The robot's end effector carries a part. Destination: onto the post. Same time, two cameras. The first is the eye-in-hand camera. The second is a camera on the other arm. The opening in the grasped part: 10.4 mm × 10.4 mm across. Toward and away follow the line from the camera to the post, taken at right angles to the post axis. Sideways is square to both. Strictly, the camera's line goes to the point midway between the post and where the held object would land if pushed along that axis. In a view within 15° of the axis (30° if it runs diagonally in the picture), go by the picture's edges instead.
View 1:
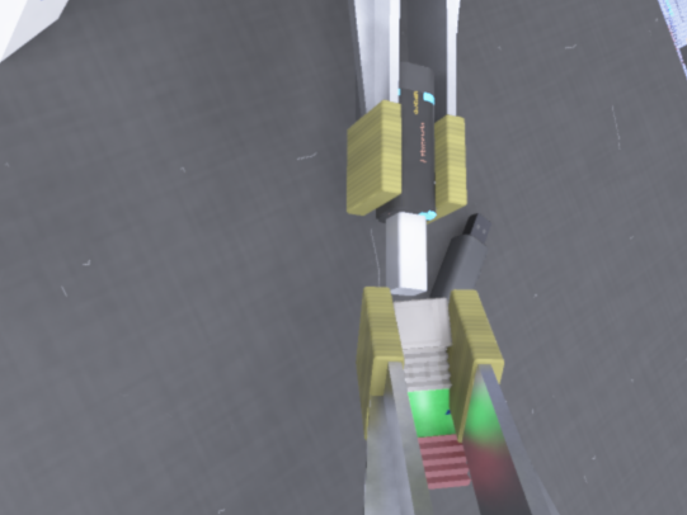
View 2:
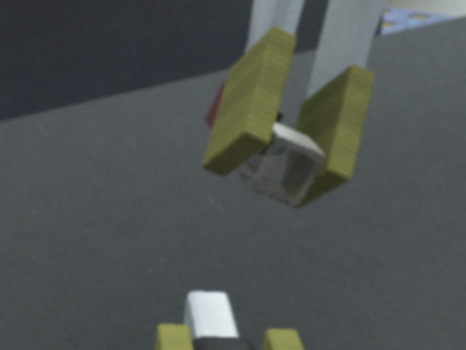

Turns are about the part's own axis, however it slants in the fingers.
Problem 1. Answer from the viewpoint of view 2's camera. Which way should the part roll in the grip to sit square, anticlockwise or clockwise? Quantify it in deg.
0 deg
